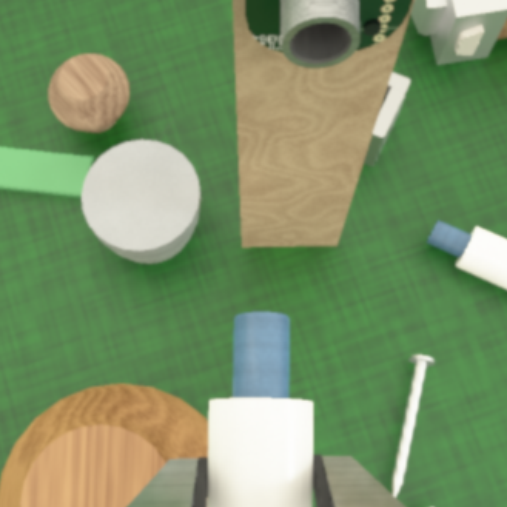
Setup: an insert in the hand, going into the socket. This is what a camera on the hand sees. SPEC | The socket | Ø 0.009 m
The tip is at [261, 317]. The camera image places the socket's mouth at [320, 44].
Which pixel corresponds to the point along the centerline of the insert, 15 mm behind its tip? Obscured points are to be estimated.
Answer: [260, 419]

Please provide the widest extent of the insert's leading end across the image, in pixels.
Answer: 53

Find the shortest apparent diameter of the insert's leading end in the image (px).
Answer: 10

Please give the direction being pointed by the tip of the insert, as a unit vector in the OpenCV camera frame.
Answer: [0.02, -0.99, 0.10]

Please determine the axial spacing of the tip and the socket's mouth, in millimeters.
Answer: 45.3

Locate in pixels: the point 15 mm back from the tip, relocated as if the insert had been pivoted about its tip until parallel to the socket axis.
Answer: [262, 418]

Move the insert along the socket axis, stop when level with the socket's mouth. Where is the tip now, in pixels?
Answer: [259, 43]

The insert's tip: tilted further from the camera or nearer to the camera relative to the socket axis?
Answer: Nearer

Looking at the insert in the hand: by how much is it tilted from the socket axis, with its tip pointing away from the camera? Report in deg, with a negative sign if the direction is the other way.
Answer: -5

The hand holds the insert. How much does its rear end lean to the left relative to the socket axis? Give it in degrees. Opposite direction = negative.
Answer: 1

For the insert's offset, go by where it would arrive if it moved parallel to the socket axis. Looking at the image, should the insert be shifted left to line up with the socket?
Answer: No
